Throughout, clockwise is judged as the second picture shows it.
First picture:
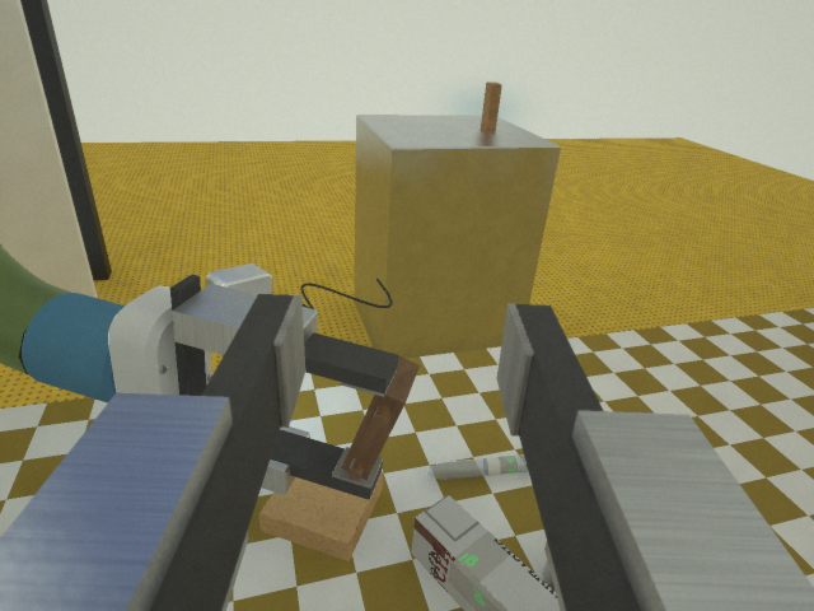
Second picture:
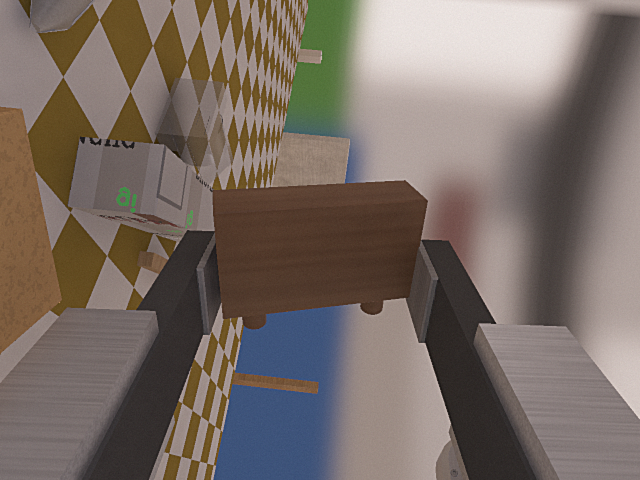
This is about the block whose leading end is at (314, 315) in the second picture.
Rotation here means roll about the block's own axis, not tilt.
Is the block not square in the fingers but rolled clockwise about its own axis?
no

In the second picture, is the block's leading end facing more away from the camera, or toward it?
away
